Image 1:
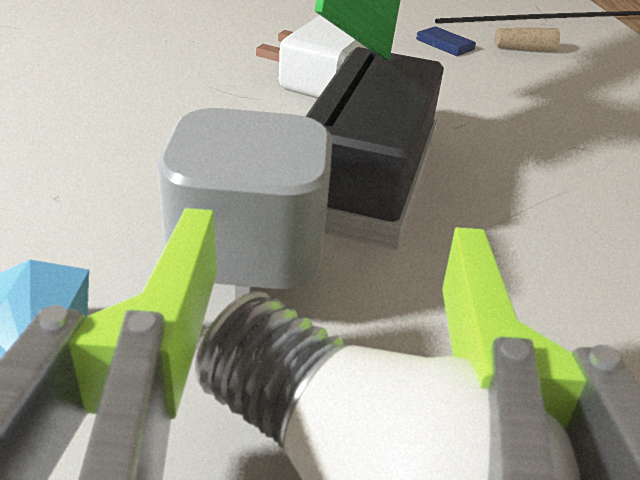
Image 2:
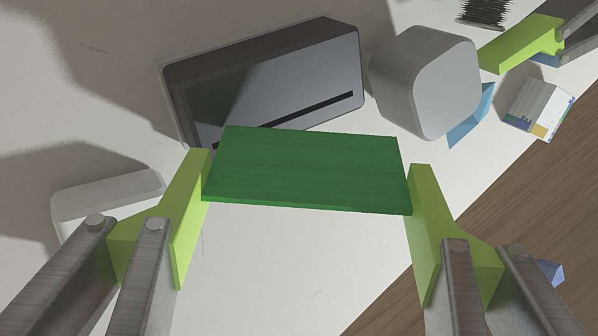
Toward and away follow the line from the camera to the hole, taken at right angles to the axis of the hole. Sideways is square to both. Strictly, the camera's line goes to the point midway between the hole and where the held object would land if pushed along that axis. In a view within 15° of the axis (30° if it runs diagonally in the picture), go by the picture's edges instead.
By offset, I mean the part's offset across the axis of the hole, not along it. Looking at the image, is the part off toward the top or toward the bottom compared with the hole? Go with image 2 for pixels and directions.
It's off toward the top of the image.

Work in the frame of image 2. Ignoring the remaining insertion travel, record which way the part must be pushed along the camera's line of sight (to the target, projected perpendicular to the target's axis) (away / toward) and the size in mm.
Toward, 1.2 mm

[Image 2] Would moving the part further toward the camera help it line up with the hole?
Yes

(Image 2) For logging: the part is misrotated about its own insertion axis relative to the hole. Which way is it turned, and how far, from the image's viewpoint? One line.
clockwise 11 degrees

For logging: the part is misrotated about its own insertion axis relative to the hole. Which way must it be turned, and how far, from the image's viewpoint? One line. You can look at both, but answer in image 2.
counterclockwise 11 degrees

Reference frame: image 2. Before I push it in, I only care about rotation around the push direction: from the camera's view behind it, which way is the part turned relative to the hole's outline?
Clockwise

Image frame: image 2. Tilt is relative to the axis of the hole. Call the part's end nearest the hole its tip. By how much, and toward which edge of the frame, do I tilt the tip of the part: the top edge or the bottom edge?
26° toward the bottom edge

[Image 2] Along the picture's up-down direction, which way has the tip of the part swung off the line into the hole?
Upward

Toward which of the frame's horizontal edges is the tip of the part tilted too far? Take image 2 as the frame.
Toward the top edge

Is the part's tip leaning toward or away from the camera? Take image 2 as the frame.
It's leaning away from the camera.

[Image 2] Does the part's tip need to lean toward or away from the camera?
It needs to lean toward the camera.
